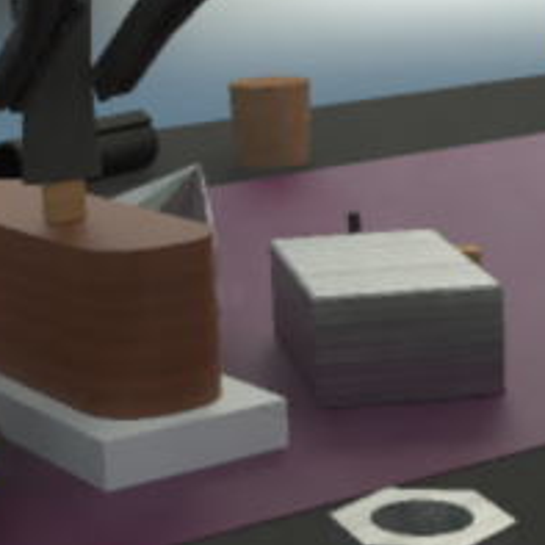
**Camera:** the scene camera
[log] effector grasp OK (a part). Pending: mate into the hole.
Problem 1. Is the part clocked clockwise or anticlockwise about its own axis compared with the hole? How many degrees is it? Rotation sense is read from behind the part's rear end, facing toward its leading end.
Hard to tell from this view: somewhere between 12° clockwise and 21° anticlockwise. A closer look or another angle would help.

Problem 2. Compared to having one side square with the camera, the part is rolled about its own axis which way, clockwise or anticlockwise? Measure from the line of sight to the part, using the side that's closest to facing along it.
anticlockwise

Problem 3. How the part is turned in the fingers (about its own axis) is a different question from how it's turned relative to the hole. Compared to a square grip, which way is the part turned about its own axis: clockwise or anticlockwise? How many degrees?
Hard to tell from this view: somewhere between 8° clockwise and 25° anticlockwise. A closer look or another angle would help.

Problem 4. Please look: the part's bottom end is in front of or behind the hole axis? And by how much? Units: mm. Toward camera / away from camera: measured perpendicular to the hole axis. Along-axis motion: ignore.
Can't tell exactly from this view: somewhere between 3 mm in front and 7 mm behind. I'd look again from closer, or from another side.

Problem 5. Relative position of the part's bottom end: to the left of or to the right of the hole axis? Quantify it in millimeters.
0 mm

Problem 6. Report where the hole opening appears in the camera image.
(65, 221)

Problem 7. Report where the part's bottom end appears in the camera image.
(65, 220)

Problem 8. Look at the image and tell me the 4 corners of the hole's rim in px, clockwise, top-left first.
(42, 223), (78, 217), (88, 219), (52, 225)

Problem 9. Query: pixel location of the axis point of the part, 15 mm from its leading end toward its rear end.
(59, 128)

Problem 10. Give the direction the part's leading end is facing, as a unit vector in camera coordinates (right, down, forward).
[0.06, 0.98, 0.17]

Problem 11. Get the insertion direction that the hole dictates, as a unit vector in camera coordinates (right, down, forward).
[0.06, 0.98, 0.17]

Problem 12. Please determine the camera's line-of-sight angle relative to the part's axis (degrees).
79

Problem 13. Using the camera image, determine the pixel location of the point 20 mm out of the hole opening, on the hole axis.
(57, 98)

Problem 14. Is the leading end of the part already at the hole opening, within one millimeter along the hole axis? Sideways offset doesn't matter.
yes

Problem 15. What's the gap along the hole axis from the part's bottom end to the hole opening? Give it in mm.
0 mm

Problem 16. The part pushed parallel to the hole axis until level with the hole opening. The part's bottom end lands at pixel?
(65, 221)

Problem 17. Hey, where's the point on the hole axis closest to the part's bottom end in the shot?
(65, 220)
